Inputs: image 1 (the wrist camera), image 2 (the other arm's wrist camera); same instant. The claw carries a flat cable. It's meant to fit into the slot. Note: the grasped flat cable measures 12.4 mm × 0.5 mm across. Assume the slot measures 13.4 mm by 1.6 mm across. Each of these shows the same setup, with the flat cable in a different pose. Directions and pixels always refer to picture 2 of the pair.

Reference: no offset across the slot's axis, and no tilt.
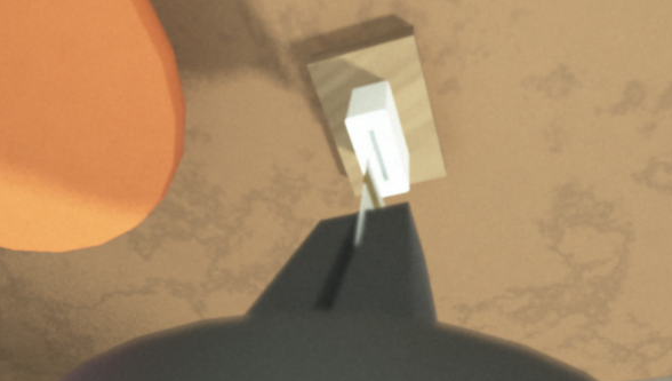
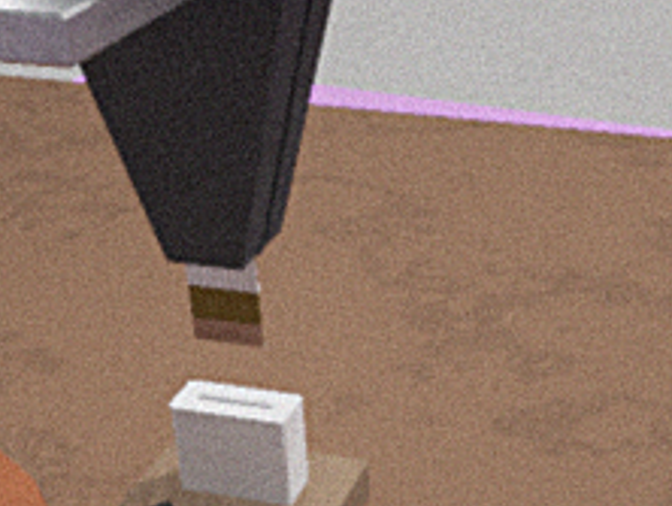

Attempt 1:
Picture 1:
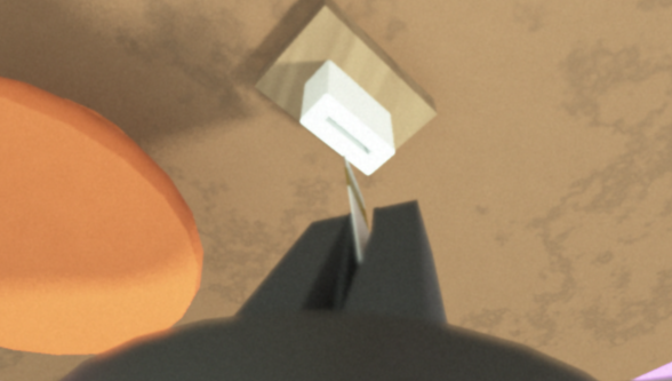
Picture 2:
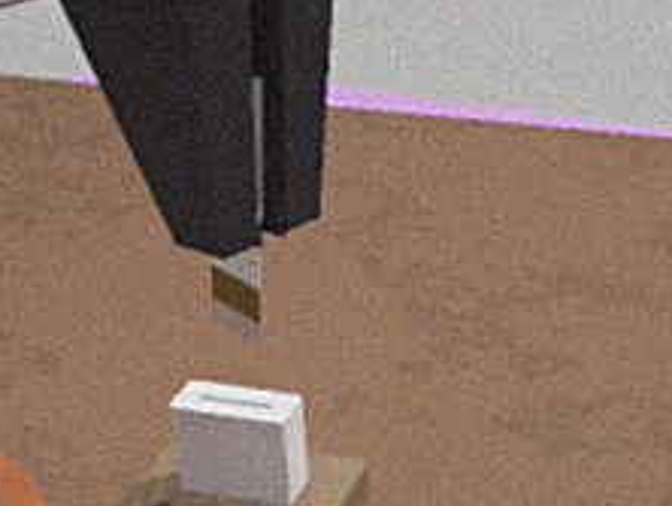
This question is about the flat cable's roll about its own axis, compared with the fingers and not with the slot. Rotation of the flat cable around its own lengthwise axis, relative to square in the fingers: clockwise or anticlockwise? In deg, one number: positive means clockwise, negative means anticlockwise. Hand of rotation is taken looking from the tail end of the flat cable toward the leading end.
0.5
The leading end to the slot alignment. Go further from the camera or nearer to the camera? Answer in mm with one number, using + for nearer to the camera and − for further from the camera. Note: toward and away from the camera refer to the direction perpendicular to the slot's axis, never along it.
-1.0
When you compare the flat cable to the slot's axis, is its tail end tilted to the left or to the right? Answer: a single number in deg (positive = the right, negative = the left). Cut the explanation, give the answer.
5.5
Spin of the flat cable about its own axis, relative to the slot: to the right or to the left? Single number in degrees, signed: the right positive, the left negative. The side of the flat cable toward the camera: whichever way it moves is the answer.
-29.1
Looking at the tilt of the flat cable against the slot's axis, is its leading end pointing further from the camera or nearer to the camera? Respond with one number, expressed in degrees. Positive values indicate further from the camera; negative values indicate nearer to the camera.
-0.1
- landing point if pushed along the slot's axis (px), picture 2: (243, 403)
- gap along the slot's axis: 13.7 mm
